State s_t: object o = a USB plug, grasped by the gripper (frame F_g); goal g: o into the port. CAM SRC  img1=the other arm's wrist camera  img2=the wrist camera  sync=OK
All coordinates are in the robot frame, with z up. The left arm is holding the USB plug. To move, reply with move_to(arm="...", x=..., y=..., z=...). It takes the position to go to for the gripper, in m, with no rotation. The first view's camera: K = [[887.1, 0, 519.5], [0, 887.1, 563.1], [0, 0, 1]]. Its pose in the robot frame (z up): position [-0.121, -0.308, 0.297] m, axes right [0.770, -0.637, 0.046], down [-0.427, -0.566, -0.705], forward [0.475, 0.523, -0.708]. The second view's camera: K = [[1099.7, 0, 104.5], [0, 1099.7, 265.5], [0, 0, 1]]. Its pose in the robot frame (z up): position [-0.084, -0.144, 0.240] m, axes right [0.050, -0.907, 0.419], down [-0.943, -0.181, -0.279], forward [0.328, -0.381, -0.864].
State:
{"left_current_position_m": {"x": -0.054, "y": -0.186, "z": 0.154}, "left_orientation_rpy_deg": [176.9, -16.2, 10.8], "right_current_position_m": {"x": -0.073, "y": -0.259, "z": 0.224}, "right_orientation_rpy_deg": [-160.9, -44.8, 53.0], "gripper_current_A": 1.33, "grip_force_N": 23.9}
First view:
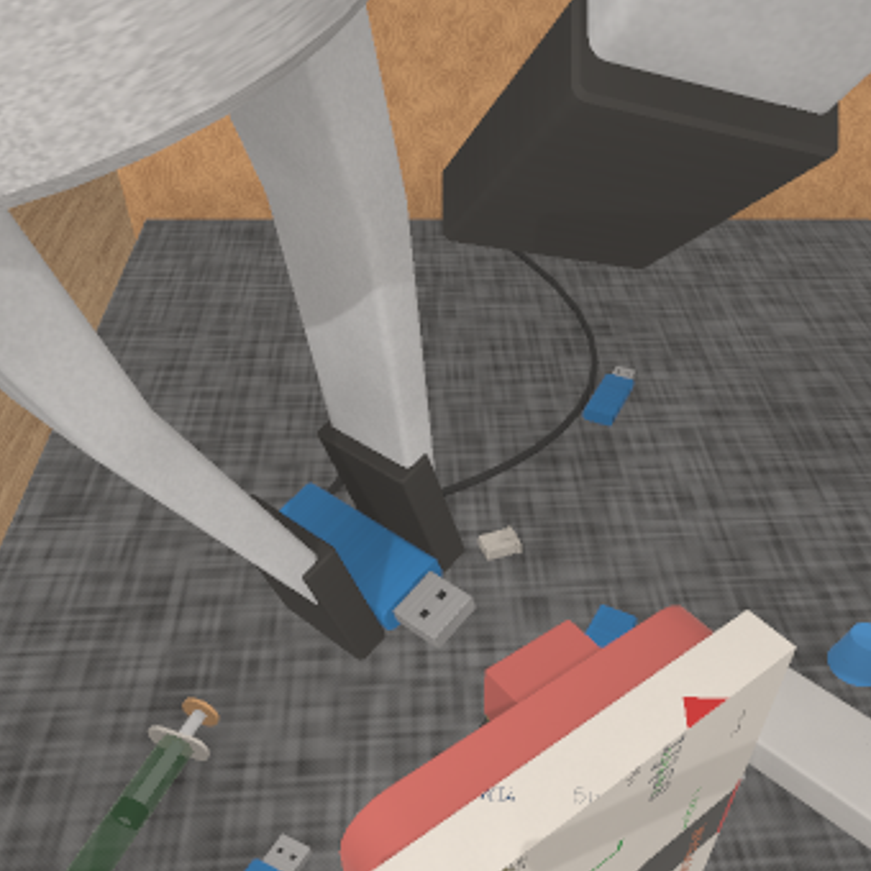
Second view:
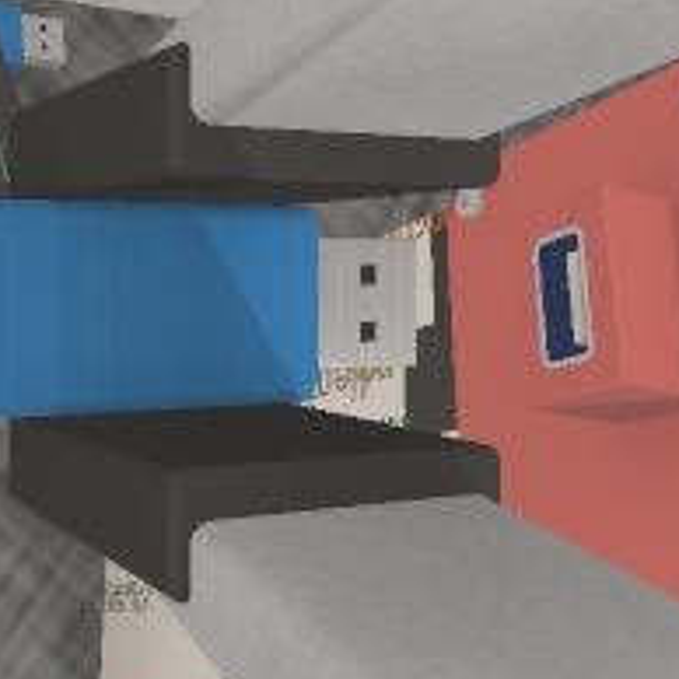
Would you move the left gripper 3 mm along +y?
move_to(arm="left", x=-0.054, y=-0.183, z=0.154)
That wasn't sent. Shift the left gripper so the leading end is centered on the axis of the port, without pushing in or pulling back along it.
move_to(arm="left", x=-0.051, y=-0.186, z=0.156)
